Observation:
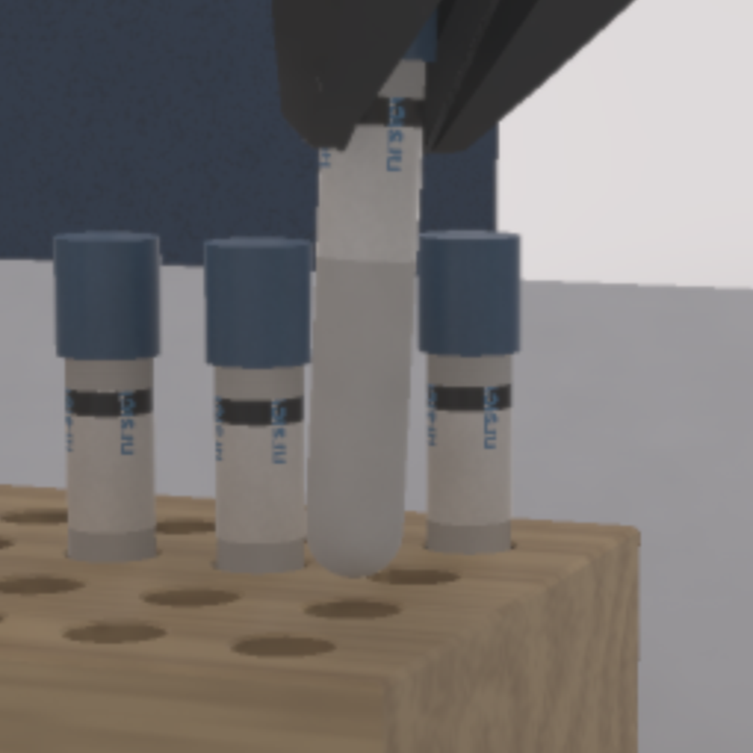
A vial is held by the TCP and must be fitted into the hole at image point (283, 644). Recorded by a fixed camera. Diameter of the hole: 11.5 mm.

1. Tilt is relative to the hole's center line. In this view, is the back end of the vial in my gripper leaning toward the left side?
No
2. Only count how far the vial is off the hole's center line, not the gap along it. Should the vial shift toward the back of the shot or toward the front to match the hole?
Toward the front
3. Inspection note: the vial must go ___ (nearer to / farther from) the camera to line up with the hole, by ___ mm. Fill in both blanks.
Nearer to, 5.7 mm
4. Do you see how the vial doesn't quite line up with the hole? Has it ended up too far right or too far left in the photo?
It's ended up too far right.
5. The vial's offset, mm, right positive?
7.5 mm
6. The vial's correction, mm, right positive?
-7.5 mm
